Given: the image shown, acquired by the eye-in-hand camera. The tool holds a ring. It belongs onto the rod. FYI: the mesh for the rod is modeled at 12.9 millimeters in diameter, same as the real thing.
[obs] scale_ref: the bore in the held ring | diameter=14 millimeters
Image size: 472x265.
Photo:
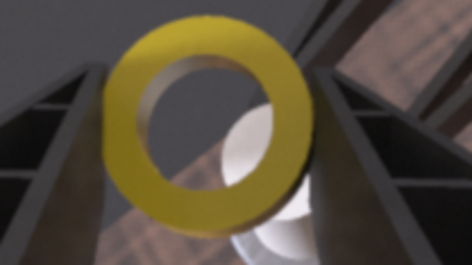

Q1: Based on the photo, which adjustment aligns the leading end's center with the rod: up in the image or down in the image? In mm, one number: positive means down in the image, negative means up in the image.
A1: 1
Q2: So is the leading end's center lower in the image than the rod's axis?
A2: no
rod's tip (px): (279, 160)
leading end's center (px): (212, 132)
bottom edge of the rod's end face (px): (281, 219)
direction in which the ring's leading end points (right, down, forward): [0.18, 0.33, 0.93]
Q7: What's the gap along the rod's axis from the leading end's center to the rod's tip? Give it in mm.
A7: Hard to tell when looking along the axis: about 0 to 14 mm. A side view would settle it.
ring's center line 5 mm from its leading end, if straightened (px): (207, 123)
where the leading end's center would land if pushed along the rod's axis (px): (223, 151)
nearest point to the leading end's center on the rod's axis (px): (272, 142)
